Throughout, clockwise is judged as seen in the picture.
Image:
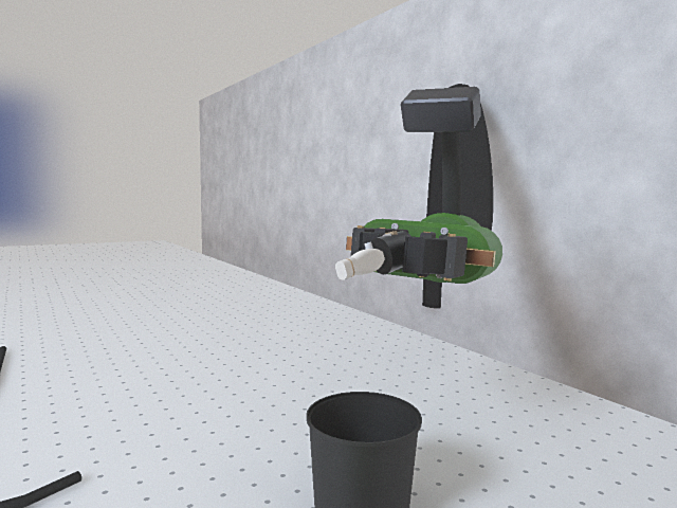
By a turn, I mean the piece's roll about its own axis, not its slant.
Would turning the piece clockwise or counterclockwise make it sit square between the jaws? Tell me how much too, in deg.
19° clockwise
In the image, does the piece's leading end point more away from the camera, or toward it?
toward
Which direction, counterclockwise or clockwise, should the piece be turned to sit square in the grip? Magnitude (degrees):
19° clockwise
